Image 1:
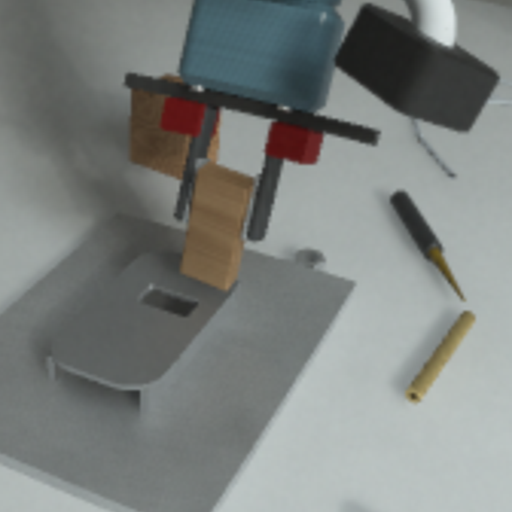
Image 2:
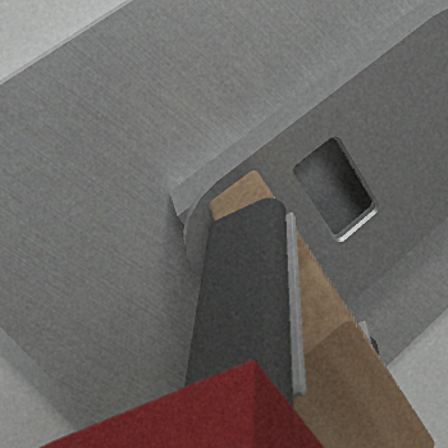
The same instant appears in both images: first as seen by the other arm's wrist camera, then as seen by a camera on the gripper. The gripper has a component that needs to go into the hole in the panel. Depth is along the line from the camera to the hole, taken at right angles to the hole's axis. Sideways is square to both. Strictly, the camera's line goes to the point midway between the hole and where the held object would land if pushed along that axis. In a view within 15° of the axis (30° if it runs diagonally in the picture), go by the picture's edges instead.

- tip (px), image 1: (208, 275)
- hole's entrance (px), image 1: (168, 300)
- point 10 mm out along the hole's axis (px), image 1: (169, 279)
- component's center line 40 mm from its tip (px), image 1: (225, 187)
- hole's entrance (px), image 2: (337, 190)
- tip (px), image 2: (259, 226)
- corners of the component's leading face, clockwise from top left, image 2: (207, 203), (255, 168), (309, 248), (264, 284)
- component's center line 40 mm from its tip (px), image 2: (339, 384)
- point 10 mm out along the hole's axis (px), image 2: (360, 213)
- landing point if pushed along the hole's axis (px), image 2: (252, 214)
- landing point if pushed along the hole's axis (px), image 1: (207, 284)
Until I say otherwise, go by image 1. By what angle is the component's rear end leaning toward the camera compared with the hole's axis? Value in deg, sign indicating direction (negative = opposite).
0
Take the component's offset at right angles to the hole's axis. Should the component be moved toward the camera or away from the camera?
toward the camera
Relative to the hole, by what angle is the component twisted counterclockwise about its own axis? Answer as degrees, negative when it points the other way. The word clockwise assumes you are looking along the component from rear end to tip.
0
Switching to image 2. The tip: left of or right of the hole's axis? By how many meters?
left, 0.0167 m
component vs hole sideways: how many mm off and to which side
16.7 mm, left
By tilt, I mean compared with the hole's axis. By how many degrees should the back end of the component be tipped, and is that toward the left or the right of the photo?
2°, toward the right.
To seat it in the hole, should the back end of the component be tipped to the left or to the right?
right
